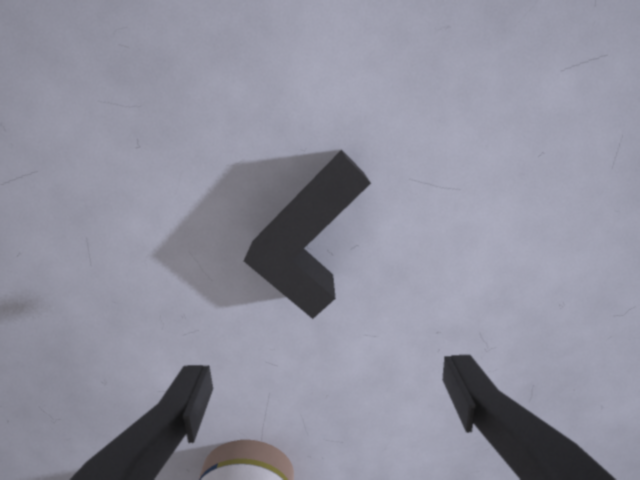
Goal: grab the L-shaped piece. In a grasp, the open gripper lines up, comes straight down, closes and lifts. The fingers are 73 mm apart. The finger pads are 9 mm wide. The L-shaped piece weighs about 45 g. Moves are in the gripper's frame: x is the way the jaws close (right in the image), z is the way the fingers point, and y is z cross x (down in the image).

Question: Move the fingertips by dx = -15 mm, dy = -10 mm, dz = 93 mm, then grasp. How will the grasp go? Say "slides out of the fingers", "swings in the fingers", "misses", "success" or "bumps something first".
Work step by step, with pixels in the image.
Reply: Open fingertips: (227, 244) and (362, 238)
Their height above the table: 9 mm
Way in: clear.
The fingers overlap it by 20 mm from their tips.
Width at the pads: 29 mm
Once gripped, the pads press on it about 20° from head-on.
Weight: about 45 g
Center of mass: (305, 234), 16 mm horizontally from the middle of where it's gripped
The pads can hold that.
Answer: success
